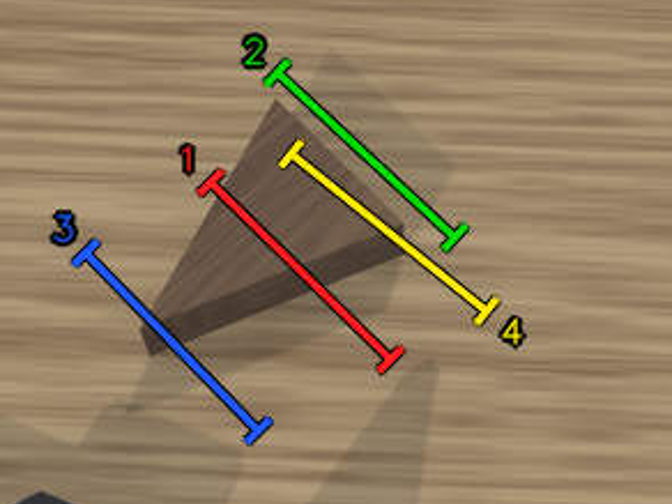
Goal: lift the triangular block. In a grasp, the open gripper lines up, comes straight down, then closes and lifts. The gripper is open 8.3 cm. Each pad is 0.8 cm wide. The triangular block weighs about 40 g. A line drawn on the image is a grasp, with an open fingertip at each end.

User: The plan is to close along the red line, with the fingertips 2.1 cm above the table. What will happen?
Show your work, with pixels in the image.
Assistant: Open fingertips: [210, 182] and [390, 359]
Way in: clear.
The fingers overlap it by 0.5 cm from their tips.
Width at the pads: 3.7 cm
Once gripped, the pads press on it about 20° from head-on.
Weight: about 40 g
Center of mass: [276, 230], 0.6 cm horizontally from the middle of where it's gripped
The pads can hold that.
Answer: It's held firmly, and lifts cleanly.
